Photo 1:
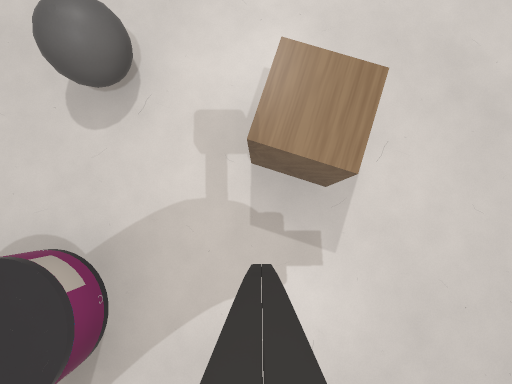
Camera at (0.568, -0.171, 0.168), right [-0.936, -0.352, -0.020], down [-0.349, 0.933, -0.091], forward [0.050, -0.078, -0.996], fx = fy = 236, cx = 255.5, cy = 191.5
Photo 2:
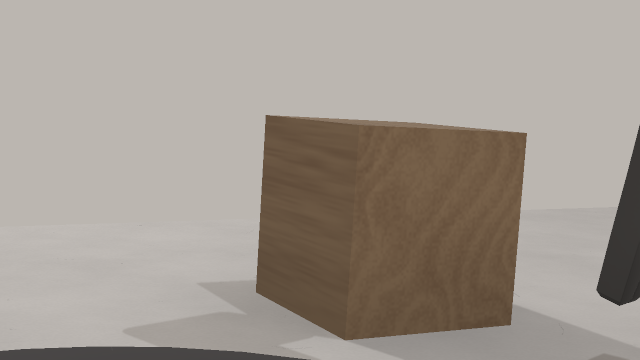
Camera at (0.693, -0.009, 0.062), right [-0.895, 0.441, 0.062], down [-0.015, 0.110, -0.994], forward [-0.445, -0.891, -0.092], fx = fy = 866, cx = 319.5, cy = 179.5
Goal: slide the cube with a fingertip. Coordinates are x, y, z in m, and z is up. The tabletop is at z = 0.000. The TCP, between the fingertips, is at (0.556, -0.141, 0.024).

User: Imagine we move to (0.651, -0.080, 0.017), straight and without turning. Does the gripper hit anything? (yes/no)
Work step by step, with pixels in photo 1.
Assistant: Path of the gripper's tip: (261, 267) to (85, 301)
Height above the table: 0.024 m to 0.017 m
After 0.099 m, a finger hits the can at (66, 324).
Answer: yes

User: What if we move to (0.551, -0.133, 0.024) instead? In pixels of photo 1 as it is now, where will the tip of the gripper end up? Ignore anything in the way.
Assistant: (264, 283)

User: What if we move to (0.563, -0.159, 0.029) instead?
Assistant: (261, 235)

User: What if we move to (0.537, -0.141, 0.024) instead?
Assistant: (291, 279)
